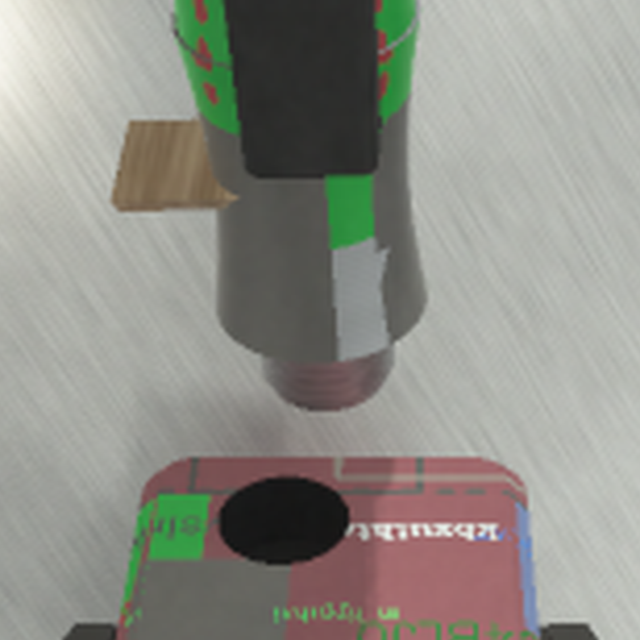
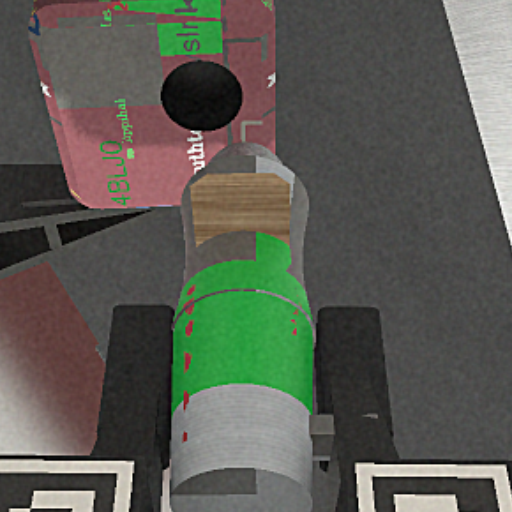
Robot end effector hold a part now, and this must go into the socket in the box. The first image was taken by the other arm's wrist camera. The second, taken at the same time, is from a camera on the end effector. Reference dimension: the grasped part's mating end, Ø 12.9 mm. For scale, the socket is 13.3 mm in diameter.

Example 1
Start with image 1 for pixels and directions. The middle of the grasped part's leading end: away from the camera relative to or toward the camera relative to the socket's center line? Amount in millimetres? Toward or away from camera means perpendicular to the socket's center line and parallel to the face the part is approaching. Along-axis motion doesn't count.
6 mm away
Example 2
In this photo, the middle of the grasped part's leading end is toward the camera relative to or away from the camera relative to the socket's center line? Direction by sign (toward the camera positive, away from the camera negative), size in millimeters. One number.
-6
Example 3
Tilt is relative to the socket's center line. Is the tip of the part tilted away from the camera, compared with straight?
Yes
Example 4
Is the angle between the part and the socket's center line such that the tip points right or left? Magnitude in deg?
2 degrees right
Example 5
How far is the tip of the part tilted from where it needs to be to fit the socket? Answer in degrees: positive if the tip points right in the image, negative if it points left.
+2°
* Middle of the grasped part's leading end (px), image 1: (328, 375)
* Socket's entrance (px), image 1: (283, 519)
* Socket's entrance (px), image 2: (201, 97)
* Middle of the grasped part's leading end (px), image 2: (245, 171)
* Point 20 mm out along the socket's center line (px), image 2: (201, 181)
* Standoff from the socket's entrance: 13 mm
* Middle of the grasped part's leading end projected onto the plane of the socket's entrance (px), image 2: (243, 120)
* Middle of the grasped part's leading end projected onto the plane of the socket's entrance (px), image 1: (333, 476)
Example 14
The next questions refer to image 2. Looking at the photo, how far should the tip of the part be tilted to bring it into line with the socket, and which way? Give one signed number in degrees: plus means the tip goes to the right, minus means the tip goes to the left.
-2°
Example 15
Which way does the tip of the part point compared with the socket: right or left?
Right
